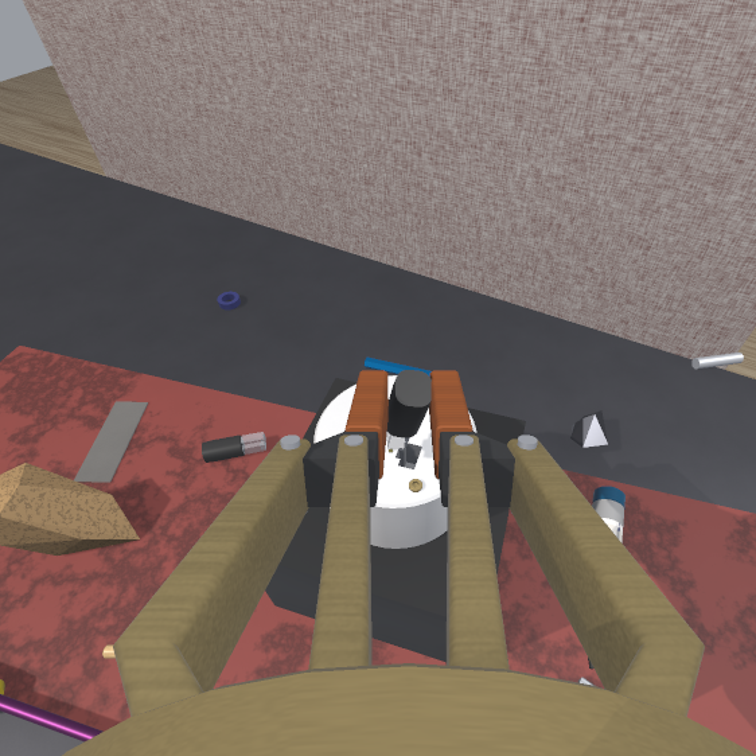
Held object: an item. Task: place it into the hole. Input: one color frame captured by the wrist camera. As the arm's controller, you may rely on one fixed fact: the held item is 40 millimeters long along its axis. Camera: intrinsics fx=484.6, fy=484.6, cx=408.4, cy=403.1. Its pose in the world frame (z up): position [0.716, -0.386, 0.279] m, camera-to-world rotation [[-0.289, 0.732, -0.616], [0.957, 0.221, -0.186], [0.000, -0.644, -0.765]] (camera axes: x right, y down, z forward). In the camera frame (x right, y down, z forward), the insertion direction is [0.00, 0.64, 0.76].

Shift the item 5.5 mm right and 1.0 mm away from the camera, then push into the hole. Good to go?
Not yet. Tilt the item's top 9 deg left and 14 deg away from the camera, pivoting on its leading end. Turn it 17 deg clockwise, as seen from its top. Then make that move, and push it straight in.
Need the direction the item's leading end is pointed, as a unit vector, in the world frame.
[-0.18, -0.22, -0.96]
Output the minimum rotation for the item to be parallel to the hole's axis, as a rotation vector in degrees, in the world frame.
[13, -10, 0]
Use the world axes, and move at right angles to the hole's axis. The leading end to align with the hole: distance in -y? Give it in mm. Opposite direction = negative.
-4.9
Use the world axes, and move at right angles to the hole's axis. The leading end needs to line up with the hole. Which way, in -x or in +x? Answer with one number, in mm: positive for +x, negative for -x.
-2.6
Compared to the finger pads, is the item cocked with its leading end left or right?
left
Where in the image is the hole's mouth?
(410, 455)
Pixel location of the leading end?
(396, 436)
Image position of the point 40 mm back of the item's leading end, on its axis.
(413, 388)
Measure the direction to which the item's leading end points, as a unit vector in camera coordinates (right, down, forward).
[-0.16, 0.44, 0.89]
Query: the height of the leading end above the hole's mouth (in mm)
15.3 mm
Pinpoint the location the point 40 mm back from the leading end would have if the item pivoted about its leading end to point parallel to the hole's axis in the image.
(393, 363)
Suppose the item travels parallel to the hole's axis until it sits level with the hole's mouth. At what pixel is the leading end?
(396, 458)
